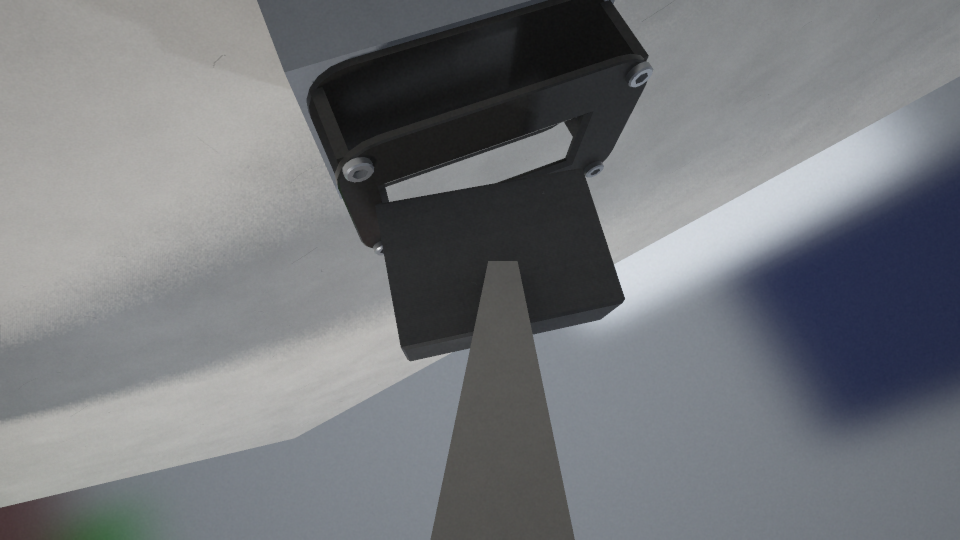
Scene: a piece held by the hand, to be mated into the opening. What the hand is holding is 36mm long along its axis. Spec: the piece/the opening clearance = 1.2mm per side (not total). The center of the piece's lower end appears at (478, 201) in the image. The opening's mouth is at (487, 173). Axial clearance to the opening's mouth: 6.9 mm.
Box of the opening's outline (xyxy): [386, 117, 585, 226]
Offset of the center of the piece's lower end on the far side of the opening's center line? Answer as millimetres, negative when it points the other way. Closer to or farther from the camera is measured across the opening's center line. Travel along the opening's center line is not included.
-1.8
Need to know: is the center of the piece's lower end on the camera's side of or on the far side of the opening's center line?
Camera's side
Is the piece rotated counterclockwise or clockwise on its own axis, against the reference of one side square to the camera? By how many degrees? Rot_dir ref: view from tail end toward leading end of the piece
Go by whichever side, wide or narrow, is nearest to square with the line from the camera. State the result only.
10° clockwise
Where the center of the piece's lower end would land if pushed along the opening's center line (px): (468, 180)
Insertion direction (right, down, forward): [-0.40, -0.86, 0.31]
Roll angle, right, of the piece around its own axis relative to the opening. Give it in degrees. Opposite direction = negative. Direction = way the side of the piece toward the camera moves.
0
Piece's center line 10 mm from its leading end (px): (487, 236)
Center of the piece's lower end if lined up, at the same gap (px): (497, 194)
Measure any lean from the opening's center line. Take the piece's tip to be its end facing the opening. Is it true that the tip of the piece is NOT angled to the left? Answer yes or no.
yes
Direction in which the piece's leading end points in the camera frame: [-0.22, -0.93, 0.29]
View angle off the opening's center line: 63°
